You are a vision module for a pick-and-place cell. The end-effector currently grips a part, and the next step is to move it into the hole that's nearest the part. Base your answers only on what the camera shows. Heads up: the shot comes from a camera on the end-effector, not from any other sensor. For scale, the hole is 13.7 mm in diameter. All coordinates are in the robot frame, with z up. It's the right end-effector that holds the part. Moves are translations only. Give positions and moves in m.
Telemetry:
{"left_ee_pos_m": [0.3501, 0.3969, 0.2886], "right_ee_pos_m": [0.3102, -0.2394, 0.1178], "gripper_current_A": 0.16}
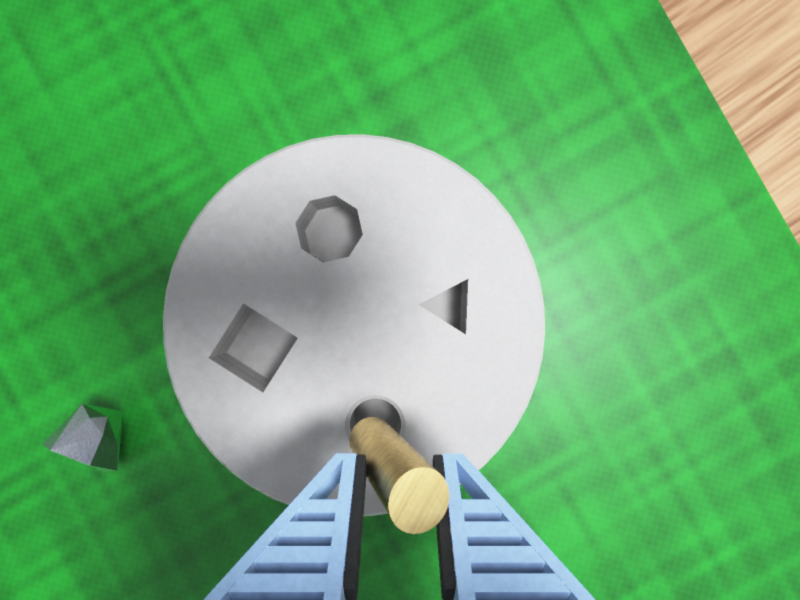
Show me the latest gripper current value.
0.16 A
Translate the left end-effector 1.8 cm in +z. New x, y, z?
[0.3501, 0.3969, 0.3066]
